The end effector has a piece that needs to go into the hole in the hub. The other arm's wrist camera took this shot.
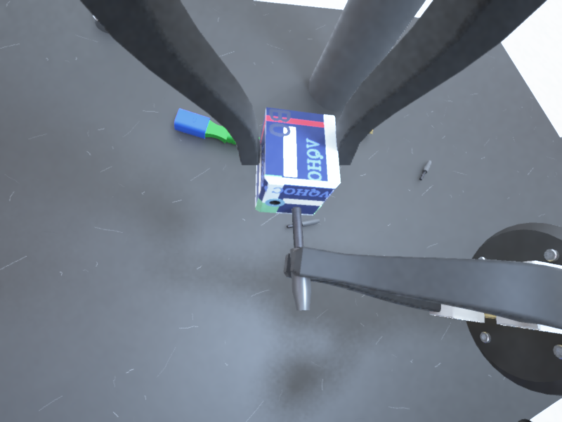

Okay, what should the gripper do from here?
Tilt the piece's back end 2 degrees to the left and 2 degrees toward the viewer, pivoting on its tip. Move the piece 8.9 mm to the left and 4.9 mm toward the viewer. Then push it straight in.
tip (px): [296, 207]
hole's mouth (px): [274, 202]
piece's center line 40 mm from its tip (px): [302, 306]
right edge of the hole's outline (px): [280, 202]
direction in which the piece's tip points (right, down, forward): [-0.04, -0.94, 0.33]
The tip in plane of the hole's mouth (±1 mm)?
yes
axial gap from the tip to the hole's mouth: 0.3 mm
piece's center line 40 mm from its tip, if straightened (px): [298, 306]
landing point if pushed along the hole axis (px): [296, 207]
